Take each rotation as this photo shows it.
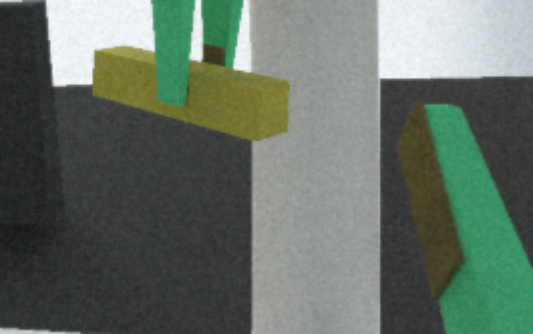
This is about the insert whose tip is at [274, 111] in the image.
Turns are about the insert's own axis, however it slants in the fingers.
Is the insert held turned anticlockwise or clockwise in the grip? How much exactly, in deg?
1° anticlockwise
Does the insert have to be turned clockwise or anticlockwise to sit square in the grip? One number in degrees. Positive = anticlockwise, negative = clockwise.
-1
